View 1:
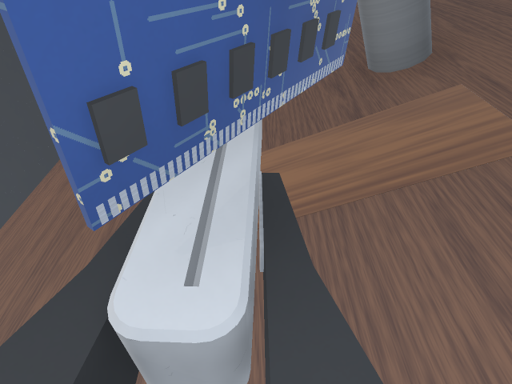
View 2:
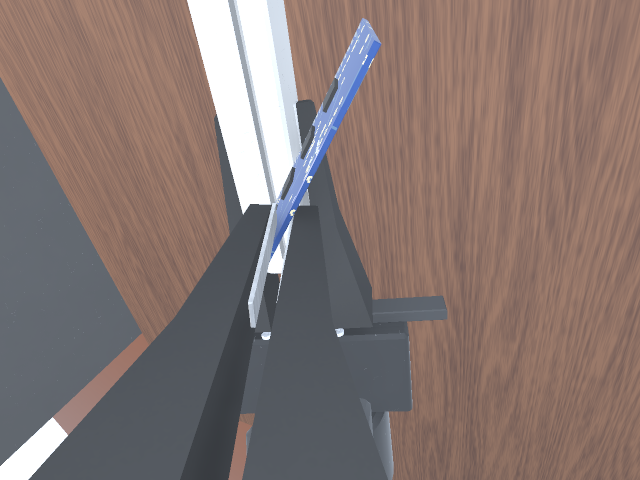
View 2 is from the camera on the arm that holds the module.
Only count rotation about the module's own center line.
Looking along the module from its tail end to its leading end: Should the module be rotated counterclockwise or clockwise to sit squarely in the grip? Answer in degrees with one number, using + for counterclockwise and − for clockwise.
24.5
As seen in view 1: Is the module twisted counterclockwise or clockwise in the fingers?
Clockwise
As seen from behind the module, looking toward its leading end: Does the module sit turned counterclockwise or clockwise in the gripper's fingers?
Clockwise
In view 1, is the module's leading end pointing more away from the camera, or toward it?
Away
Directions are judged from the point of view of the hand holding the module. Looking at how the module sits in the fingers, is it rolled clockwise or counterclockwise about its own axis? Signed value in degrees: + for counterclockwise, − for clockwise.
-24.5
